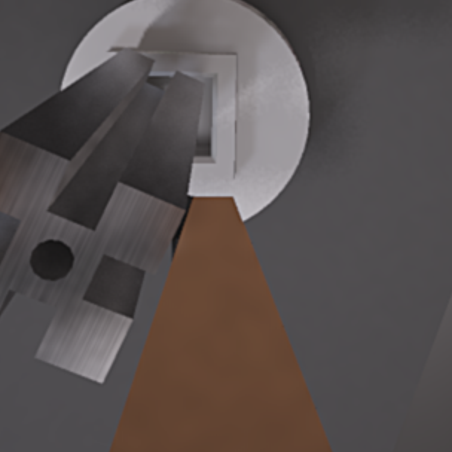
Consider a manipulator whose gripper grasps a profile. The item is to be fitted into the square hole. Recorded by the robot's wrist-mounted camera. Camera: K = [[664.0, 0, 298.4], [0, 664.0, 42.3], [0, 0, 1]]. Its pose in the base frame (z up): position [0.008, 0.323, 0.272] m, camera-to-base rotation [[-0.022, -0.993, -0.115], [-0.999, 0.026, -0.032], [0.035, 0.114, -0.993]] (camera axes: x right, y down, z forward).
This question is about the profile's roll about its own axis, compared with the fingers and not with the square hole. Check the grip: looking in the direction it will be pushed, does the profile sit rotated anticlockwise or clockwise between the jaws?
It sits rotated clockwise between the jaws.

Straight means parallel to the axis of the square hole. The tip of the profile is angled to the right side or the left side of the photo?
It is angled to the left side.

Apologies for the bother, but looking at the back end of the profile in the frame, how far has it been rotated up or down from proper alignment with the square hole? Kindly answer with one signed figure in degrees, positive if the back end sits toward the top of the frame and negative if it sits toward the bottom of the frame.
+2°

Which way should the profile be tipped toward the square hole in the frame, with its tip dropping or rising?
rising

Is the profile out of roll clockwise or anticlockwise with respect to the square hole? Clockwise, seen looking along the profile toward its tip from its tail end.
clockwise

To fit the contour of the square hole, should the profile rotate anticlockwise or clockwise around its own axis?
anticlockwise

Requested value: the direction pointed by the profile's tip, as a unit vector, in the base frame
[-0.03, 0.08, -1.00]

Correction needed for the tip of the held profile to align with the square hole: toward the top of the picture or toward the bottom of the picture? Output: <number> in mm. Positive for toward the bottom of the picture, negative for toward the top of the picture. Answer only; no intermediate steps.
8

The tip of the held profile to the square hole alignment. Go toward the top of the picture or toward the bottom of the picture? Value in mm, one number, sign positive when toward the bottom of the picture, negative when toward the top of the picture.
8

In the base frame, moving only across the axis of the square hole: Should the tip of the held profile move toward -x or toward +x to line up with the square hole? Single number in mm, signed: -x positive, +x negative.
8

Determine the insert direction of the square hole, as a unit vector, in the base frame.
[0.00, 0.00, -1.00]
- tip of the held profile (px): (147, 103)
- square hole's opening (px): (170, 117)
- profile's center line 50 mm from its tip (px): (128, 135)
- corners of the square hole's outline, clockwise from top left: (129, 76), (212, 78), (211, 158), (129, 157)
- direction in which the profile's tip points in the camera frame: [-0.12, -0.09, 0.99]
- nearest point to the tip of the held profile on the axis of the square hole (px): (165, 125)
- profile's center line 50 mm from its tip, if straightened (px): (113, 140)
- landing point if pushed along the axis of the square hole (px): (154, 97)
